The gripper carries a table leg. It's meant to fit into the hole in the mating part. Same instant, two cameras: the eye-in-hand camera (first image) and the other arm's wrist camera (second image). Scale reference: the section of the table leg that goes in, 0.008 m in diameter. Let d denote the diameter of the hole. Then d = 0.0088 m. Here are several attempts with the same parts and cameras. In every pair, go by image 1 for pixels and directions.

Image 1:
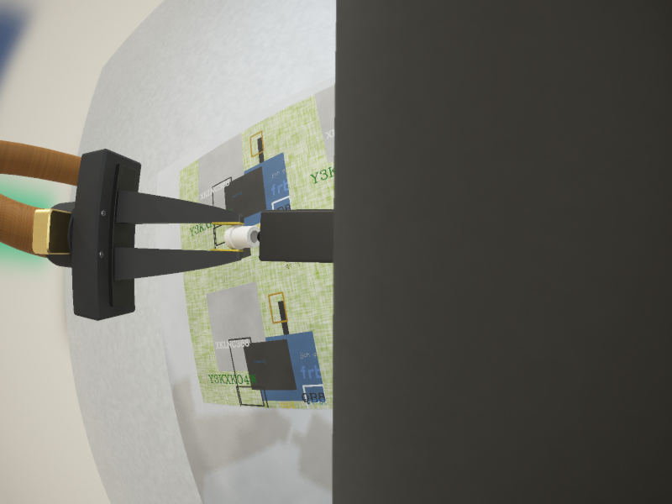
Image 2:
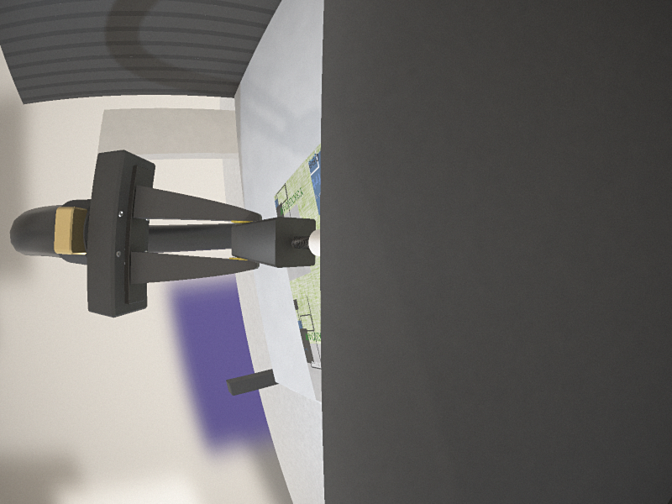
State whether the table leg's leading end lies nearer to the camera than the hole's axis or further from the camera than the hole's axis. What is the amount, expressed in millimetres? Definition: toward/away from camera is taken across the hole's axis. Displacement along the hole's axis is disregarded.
0.0 mm
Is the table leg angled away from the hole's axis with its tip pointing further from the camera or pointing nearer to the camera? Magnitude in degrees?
1° further
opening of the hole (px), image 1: [255, 236]
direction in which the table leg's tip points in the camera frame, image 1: [-0.82, -0.02, 0.57]
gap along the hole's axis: 6.2 mm

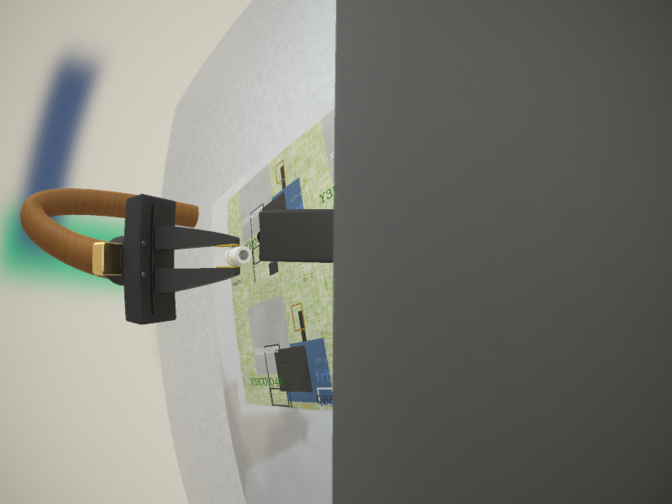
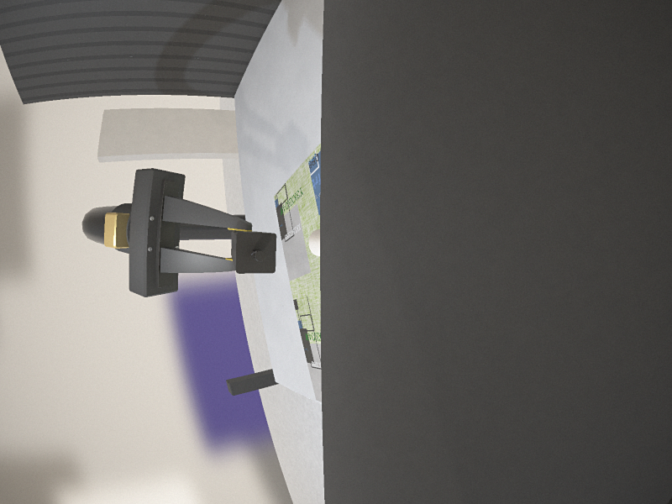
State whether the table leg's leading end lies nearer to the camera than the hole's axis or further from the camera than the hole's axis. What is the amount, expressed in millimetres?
7.3 mm nearer
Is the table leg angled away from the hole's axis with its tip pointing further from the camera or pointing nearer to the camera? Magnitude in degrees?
15° nearer
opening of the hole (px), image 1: [243, 255]
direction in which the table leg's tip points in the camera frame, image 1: [-0.82, -0.02, 0.57]
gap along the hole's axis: 55.6 mm
